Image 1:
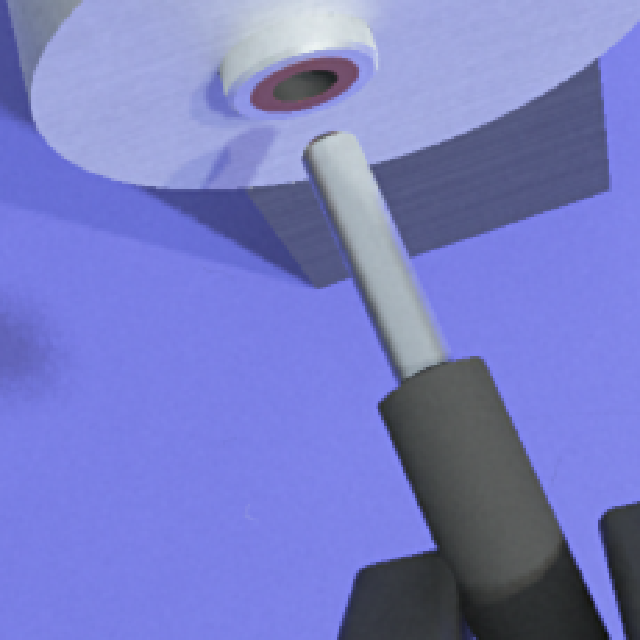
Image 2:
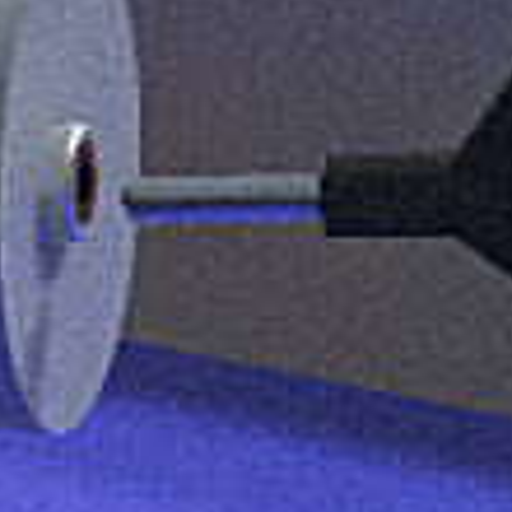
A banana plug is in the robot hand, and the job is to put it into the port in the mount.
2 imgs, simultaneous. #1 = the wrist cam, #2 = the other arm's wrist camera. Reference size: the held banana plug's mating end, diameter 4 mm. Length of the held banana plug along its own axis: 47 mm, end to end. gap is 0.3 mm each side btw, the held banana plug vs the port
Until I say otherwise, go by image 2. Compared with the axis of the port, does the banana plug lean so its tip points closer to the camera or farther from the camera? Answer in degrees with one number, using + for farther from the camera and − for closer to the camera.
-6.2
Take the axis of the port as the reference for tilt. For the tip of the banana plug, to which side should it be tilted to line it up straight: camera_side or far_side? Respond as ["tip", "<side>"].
["tip", "far_side"]
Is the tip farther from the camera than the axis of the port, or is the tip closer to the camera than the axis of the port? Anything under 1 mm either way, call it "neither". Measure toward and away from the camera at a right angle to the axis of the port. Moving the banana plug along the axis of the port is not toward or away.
neither
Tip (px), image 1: [325, 141]
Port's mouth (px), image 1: [305, 85]
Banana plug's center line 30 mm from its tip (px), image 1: [511, 568]
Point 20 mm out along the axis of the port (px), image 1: [389, 366]
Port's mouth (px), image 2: [84, 183]
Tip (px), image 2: [124, 200]
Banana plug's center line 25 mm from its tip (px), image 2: [408, 195]
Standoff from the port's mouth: 3.7 mm
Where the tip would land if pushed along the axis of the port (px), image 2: [85, 200]
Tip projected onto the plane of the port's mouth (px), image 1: [310, 93]
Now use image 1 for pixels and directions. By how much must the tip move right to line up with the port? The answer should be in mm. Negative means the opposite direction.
-0.2
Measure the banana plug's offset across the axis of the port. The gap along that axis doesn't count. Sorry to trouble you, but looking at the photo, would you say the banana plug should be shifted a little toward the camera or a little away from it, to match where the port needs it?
toward
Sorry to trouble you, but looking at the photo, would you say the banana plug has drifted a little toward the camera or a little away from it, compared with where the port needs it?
away
